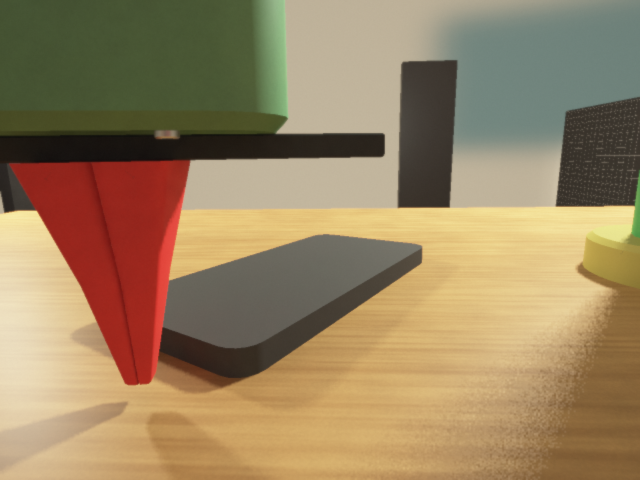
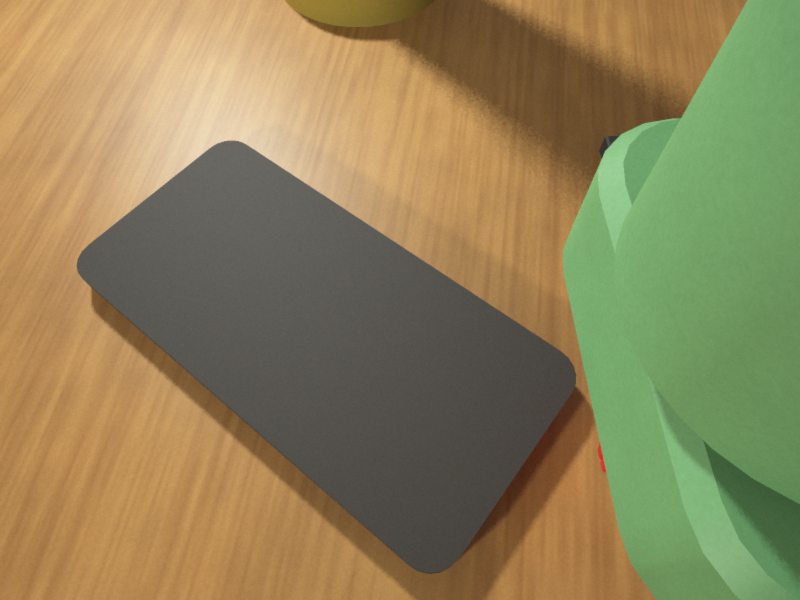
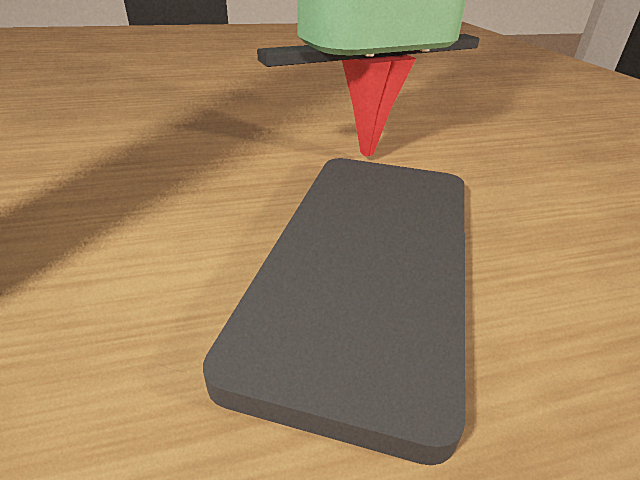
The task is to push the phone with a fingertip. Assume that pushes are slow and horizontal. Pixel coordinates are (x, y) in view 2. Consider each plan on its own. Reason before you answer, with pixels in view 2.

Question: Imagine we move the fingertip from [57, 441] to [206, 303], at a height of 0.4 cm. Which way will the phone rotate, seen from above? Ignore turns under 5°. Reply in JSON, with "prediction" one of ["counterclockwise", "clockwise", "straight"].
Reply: Center of mass: [313, 319]
Looking along the push, its line passes 3.4 cm left of the center of mass.
Pushing on the left turns it clockwise.
Answer: {"prediction": "clockwise"}

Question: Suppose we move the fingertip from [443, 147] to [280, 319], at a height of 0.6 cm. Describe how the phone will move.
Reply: Center of mass: [313, 319]
Looking along the push, its line passes 0.9 cm right of the center of mass.
Pushing on the right turns it counterclockwise.
Answer: It slides, and turns counterclockwise by about 20° (seen from above).

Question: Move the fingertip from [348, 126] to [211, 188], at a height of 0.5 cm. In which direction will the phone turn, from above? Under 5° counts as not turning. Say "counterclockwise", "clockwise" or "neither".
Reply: Center of mass: [313, 319]
Looking along the push, its line passes 7.2 cm right of the center of mass.
Pushing on the right turns it counterclockwise.
Answer: counterclockwise

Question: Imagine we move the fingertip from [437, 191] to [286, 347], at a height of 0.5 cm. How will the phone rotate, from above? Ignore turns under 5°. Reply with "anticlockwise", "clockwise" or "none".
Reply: Center of mass: [313, 319]
The line of the push goes through the center of mass.
That leaves almost no lever to turn it.
Answer: none

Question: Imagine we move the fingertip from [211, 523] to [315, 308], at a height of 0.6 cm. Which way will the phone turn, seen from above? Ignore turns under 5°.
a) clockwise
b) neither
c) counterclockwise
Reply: Center of mass: [313, 319]
Looking along the push, its line passes 0.1 cm left of the center of mass.
That leaves almost no lever to turn it.
Answer: b

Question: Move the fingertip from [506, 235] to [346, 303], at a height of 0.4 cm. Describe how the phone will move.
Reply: Center of mass: [313, 319]
Looking along the push, its line passes 0.1 cm right of the center of mass.
That leaves almost no lever to turn it.
Answer: It slides along with almost no turn.
